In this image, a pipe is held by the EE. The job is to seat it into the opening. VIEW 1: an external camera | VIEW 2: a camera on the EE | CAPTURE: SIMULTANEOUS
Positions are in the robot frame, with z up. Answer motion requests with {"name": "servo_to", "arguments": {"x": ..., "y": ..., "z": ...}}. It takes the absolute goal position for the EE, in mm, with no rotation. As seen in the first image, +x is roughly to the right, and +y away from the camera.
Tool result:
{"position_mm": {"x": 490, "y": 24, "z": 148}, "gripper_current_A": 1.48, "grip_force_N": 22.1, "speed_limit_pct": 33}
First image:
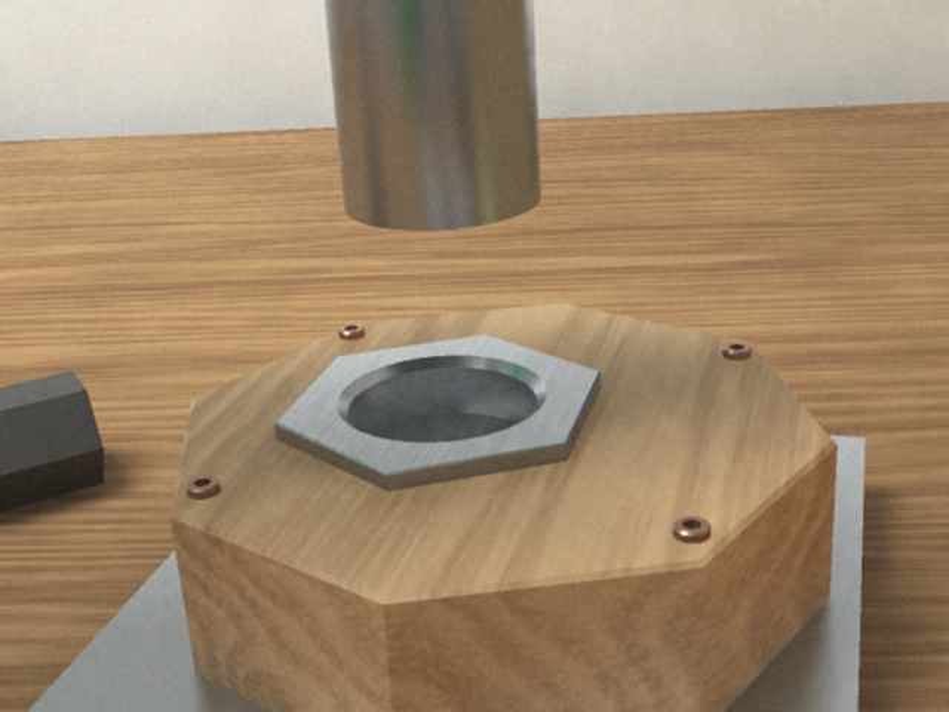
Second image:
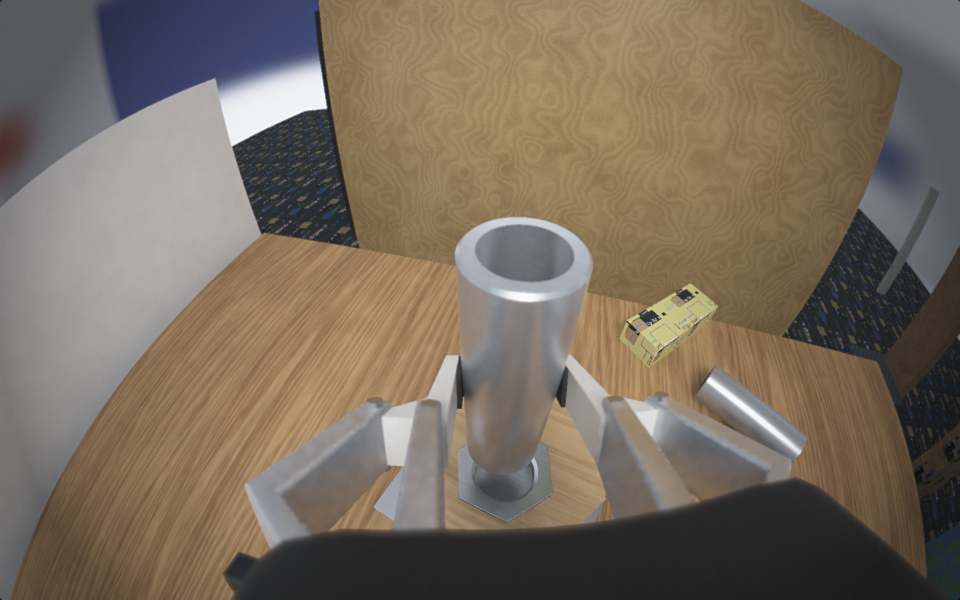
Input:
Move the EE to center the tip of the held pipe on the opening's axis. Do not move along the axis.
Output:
{"name": "servo_to", "arguments": {"x": 487, "y": 20, "z": 148}}

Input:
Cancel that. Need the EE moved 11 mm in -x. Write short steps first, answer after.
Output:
Now at {"x": 490, "y": 24, "z": 148}
Move by {"x": -11, "y": 0, "z": 0}
x: 490 - 11 = 479
y: 24 + 0 = 24
z: 148 + 0 = 148
Final answer: {"name": "servo_to", "arguments": {"x": 479, "y": 24, "z": 148}}
